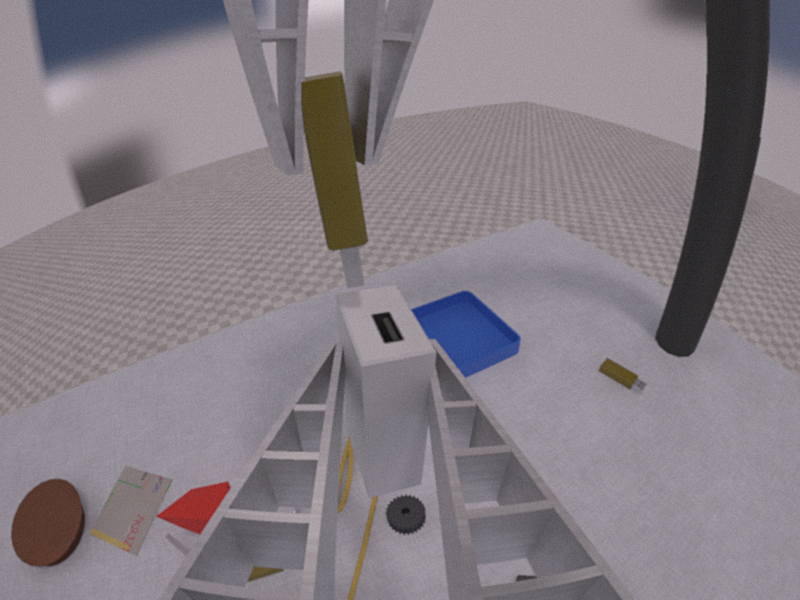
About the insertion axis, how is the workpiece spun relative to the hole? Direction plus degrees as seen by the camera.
CW 9°
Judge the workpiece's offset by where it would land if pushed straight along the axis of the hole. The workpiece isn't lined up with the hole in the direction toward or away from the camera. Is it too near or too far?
Too far
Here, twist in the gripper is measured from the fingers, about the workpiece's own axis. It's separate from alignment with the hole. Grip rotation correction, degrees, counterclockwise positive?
+23°
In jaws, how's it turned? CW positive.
+23°
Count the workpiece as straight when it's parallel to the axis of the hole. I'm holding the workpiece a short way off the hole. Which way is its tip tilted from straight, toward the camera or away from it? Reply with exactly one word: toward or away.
away
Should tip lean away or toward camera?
toward
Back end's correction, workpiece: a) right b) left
a
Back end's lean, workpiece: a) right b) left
b
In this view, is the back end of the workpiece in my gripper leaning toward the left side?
Yes
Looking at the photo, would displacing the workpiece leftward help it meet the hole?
No
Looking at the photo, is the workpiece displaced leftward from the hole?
Yes
